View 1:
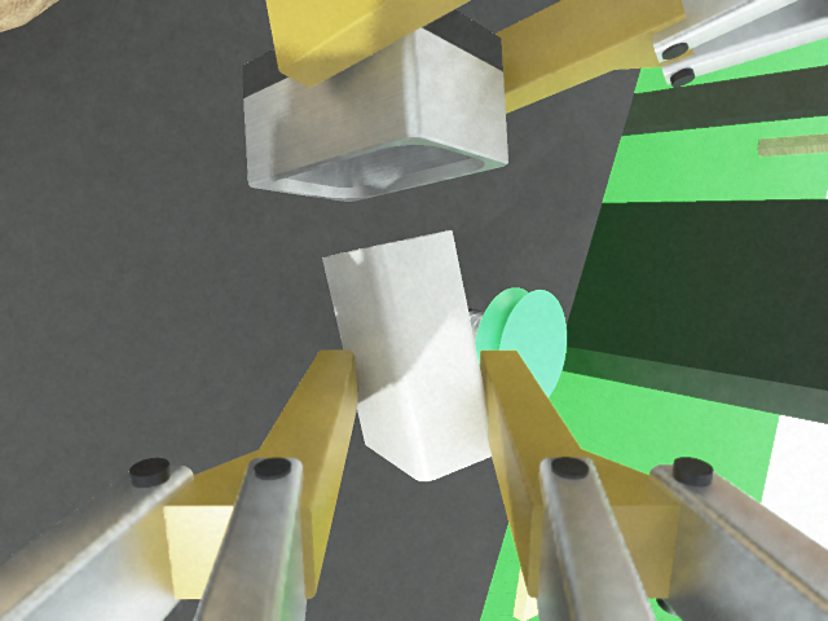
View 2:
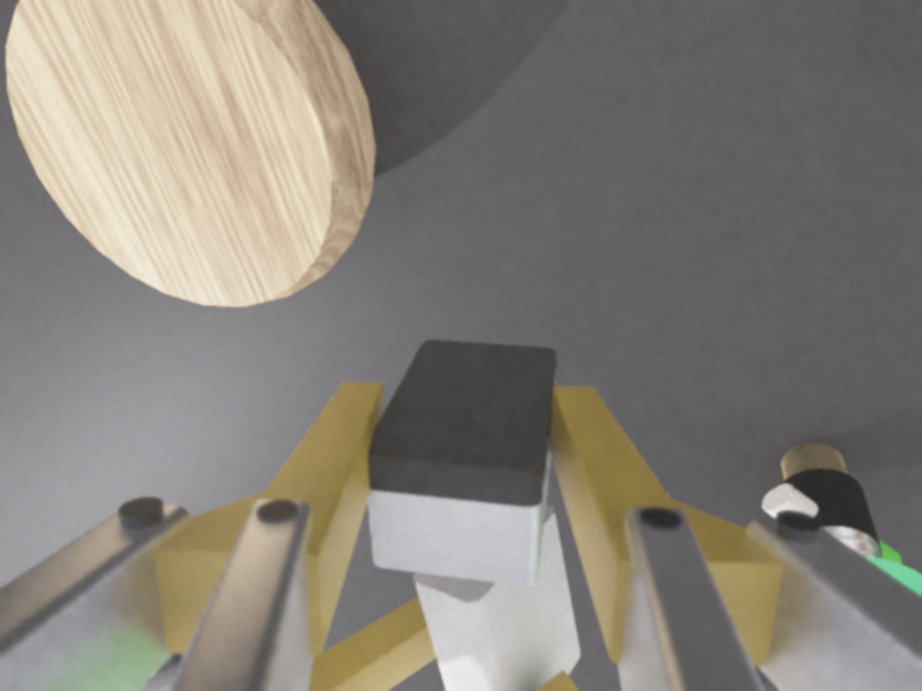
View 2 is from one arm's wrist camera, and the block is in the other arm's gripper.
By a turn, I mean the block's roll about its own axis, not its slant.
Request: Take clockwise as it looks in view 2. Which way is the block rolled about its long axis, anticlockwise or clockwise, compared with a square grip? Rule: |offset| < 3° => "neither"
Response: Anticlockwise
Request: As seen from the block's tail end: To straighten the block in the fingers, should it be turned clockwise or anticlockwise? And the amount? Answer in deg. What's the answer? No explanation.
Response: Anticlockwise, 25°
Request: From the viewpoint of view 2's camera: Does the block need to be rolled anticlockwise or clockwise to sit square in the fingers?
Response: Clockwise
